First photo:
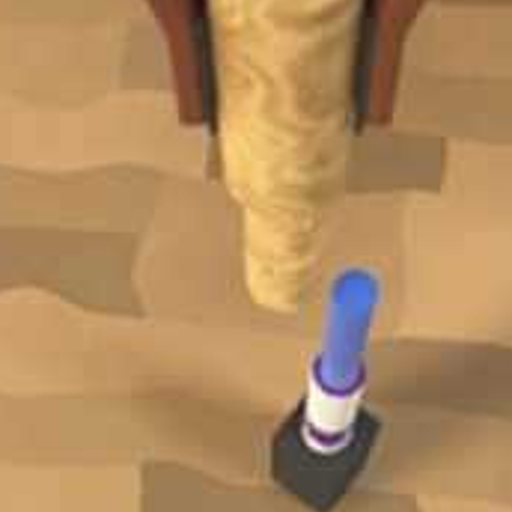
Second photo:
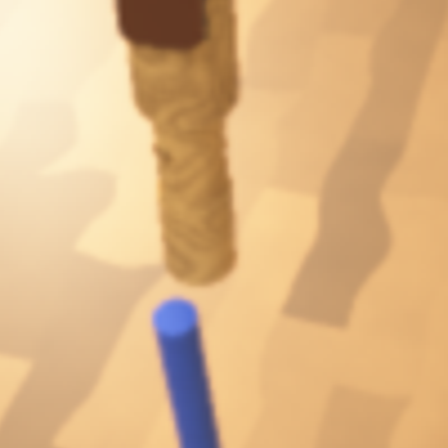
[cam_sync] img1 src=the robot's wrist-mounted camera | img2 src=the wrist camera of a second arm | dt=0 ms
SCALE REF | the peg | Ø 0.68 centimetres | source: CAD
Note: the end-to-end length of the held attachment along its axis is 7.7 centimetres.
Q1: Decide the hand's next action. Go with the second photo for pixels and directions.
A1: Tilt the held attachment's top 2.9 degrees left, pivoting on its lower end. Move the held attachment 5.2 mm left and 8.9 mm toward the camera. Then guide it straight on.
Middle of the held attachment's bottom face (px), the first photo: (284, 276)
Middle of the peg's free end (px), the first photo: (355, 291)
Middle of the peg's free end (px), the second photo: (175, 316)
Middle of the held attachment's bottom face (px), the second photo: (200, 259)
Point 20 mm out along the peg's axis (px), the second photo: (157, 226)
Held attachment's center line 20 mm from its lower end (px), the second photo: (193, 168)
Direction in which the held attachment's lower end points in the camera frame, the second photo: [0.00, 0.68, 0.73]
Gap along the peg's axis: 1.1 mm
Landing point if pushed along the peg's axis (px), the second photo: (201, 264)
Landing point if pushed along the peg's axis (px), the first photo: (284, 279)
